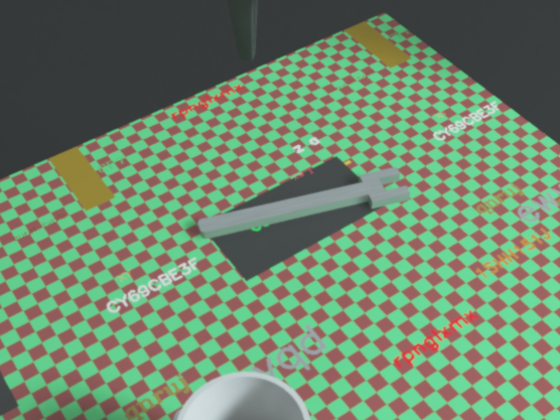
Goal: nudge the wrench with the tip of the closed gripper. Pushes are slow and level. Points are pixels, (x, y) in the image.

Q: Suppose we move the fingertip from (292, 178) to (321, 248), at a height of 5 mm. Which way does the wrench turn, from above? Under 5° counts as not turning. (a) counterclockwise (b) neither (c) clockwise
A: a
